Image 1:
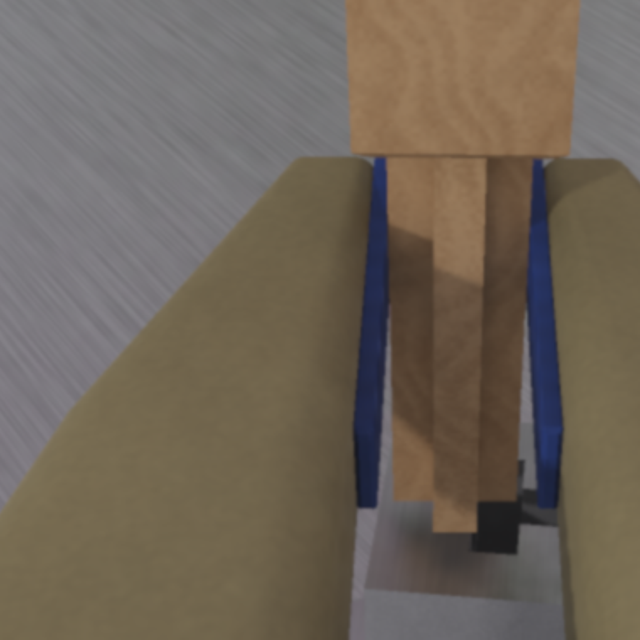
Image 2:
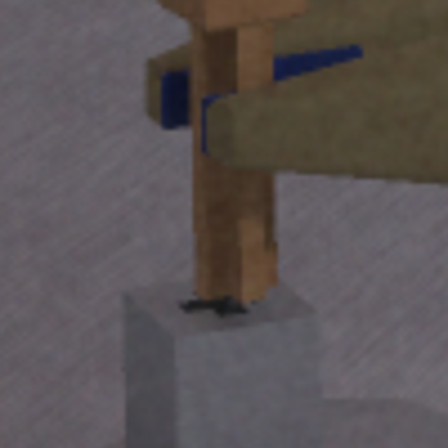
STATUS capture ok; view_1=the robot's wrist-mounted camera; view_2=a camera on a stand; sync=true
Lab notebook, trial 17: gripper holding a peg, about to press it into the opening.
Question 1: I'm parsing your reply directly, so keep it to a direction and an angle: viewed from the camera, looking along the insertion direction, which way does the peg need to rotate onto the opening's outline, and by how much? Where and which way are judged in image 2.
clockwise 6°

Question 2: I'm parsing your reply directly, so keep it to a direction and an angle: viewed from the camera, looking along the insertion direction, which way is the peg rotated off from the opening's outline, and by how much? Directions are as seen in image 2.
counterclockwise 6°

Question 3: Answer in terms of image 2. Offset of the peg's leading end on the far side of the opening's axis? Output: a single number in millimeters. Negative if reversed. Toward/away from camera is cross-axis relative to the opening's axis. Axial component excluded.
-3.6

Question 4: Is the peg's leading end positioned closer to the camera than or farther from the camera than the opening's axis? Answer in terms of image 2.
closer

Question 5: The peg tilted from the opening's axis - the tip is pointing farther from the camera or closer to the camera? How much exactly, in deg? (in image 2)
0 degrees

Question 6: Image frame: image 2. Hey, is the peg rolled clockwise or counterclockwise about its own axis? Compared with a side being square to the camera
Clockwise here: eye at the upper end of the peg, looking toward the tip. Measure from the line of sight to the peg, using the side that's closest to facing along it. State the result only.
counterclockwise
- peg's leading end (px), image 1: (454, 485)
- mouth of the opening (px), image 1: (497, 504)
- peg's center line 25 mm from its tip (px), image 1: (457, 284)
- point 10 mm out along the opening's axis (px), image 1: (500, 431)
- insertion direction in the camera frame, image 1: [-0.03, 0.82, 0.57]
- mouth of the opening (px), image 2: (220, 301)
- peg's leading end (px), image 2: (236, 289)
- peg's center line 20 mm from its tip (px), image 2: (233, 162)
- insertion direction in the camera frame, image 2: [-0.01, 0.98, 0.22]
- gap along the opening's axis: 3.2 mm
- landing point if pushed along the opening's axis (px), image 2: (236, 309)
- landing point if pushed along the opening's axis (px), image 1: (454, 508)

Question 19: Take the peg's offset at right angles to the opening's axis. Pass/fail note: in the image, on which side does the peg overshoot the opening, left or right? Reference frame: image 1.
Left

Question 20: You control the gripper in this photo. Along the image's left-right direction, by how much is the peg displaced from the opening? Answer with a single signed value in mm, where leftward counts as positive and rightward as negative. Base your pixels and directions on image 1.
+4.2 mm
